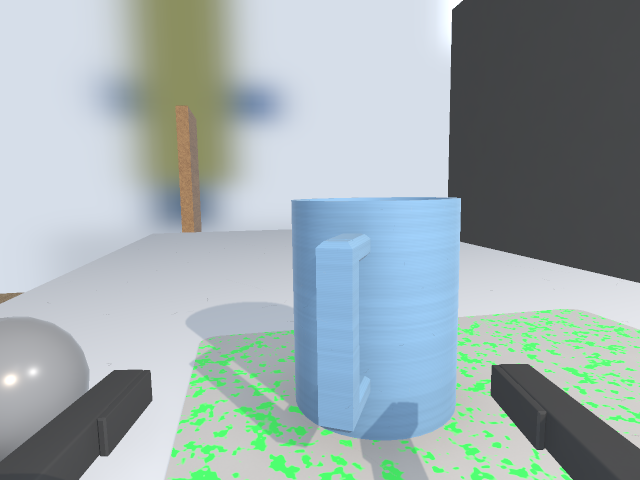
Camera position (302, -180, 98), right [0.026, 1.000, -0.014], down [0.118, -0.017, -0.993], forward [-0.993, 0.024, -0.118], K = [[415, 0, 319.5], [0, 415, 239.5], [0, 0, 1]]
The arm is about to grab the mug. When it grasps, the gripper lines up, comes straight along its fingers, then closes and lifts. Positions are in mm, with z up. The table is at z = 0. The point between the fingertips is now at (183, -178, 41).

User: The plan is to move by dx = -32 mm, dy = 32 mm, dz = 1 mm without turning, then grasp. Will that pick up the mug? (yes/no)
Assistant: yes
